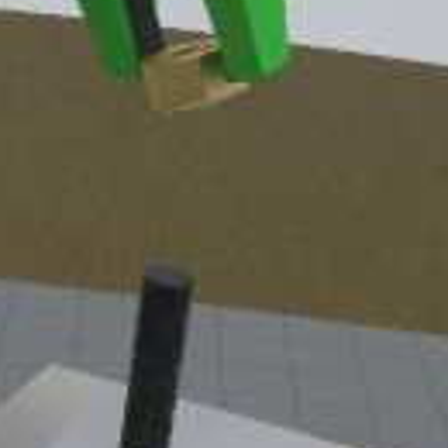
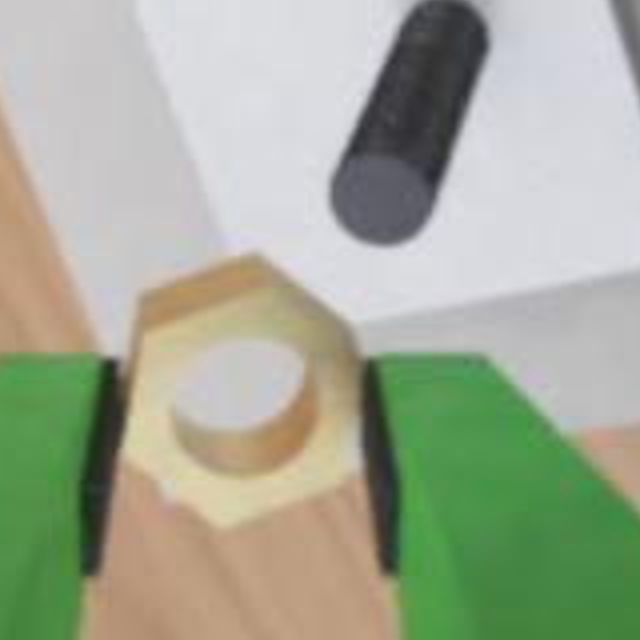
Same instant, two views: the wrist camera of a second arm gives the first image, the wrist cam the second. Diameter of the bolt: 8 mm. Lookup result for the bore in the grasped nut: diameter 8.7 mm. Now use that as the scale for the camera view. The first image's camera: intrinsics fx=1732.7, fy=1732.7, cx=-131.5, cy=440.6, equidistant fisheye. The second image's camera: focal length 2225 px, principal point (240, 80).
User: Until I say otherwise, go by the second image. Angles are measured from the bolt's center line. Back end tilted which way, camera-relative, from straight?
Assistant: Toward the camera.
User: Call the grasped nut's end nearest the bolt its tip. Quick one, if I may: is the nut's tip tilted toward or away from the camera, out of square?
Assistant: Away
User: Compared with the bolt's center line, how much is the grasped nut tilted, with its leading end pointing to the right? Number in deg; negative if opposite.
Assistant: -15
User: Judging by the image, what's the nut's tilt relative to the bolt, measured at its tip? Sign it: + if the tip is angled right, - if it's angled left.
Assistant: -15°
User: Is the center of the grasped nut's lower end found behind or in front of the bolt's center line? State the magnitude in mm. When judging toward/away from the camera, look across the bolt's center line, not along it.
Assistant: in front, 1.6 mm
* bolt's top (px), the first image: (168, 274)
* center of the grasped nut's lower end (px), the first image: (199, 98)
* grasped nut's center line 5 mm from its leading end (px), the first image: (190, 63)
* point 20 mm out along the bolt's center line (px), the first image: (185, 143)
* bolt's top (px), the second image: (379, 202)
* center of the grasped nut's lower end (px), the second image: (233, 363)
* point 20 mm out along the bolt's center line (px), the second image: (321, 345)
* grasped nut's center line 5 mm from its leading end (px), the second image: (241, 396)
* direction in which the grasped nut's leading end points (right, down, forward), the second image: [-0.10, -0.26, 0.96]
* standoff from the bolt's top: 28.1 mm
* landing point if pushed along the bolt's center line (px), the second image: (327, 158)
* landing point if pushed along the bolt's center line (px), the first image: (174, 286)
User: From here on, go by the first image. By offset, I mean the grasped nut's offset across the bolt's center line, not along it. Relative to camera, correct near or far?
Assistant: Far
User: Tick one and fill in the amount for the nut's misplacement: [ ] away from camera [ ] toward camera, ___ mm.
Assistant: Toward camera, 4.7 mm
